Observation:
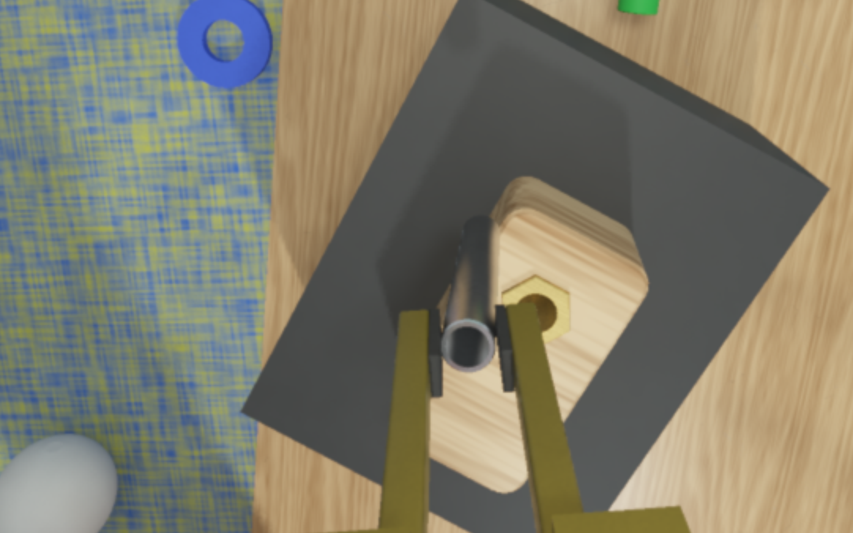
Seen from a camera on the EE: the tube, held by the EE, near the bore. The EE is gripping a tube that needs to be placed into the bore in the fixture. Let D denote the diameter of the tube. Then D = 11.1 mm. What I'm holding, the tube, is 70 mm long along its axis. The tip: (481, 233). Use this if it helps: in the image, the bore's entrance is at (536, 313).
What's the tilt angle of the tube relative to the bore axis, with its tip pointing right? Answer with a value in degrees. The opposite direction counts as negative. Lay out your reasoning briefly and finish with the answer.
Tip at (481, 233)
50 mm back along its center line: (472, 305)
If it were straight, that would be at (467, 319)
The difference has a component of 4.4 px right
At about 4.48 px/mm, that's 4.4 / 4.48 = 1.0 mm
Its rear end leans asin(1.0 / 50) = 1° that way, so its tip points left
Answer: -1
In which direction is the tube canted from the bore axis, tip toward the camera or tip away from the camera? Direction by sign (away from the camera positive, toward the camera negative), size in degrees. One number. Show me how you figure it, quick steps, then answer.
Tip at (481, 233)
50 mm back along its center line: (472, 305)
If it were straight, that would be at (467, 319)
The difference has a component of 14.1 px toward the camera
At about 4.13 px/mm, that's 14.1 / 4.13 = 3.4 mm
Its rear end leans asin(3.4 / 50) = 4° that way, so its tip points away from the camera
Answer: 4
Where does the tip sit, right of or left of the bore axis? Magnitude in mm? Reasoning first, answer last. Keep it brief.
Tip at (481, 233), bore at (536, 313)
Gap along the axis ≈ 3.2 mm
Pushed straight in, it lands at (481, 229)
Its miss has a component of 58.7 px left
Scale that way ≈ 3.38 px/mm
Offset = 58.7 / 3.38 = 17.4 mm
Answer: Left, 17.4 mm
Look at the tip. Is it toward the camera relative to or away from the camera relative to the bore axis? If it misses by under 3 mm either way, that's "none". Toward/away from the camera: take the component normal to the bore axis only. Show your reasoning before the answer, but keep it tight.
Tip at (481, 233), bore at (536, 313)
Gap along the axis ≈ 3.2 mm
Pushed straight in, it lands at (481, 229)
Its miss has a component of 79.7 px toward the camera
Scale that way ≈ 3.14 px/mm
Offset = 79.7 / 3.14 = 25.4 mm
Answer: Toward
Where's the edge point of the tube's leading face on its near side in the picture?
(482, 215)
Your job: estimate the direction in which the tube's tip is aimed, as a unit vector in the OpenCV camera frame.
[0.06, -0.13, 0.99]
